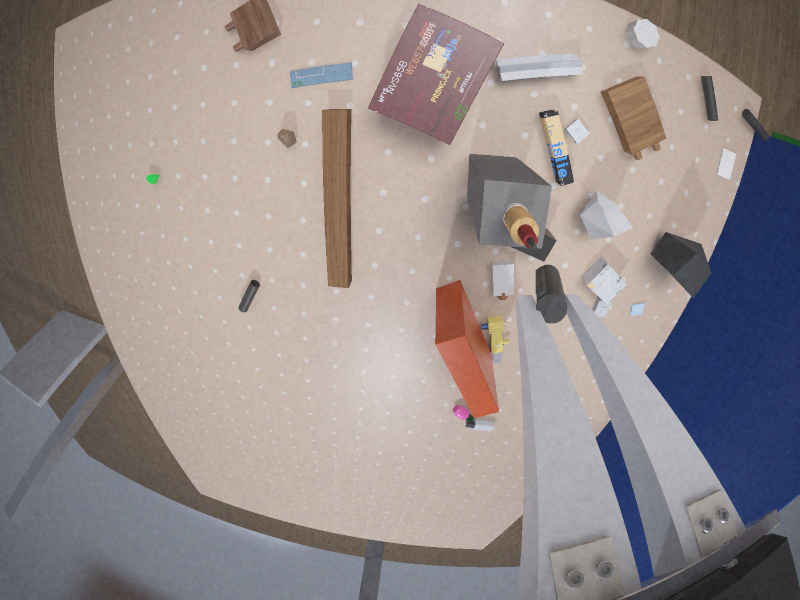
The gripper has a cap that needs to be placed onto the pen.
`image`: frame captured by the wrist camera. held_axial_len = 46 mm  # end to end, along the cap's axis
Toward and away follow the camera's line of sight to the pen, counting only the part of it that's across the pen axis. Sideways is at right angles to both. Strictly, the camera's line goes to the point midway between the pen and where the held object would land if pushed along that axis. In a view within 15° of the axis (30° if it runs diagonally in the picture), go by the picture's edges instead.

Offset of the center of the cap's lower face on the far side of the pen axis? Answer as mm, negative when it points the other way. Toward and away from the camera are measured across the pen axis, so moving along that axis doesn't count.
+13.7
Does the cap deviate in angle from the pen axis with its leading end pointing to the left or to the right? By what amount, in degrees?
Right, 6 degrees
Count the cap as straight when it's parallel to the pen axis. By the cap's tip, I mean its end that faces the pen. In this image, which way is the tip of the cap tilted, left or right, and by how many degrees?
Right, 6 degrees
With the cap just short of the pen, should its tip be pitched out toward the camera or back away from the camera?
Out toward the camera
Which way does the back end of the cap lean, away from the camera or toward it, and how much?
Toward the camera, 19 degrees.
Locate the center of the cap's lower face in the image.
(547,276)
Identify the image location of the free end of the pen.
(534,248)
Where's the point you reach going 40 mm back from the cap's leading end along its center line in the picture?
(551,303)
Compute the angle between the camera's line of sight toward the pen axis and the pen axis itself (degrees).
29 degrees
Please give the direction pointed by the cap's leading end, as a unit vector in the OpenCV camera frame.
[0.36, -0.34, 0.87]
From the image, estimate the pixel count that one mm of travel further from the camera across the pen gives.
1.7
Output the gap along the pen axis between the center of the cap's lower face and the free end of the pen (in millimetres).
7.9 mm
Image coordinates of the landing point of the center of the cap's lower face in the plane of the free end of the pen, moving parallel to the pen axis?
(544,268)
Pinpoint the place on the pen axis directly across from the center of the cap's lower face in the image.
(538,254)
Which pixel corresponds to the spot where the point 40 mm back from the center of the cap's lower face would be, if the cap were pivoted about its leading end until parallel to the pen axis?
(571,323)
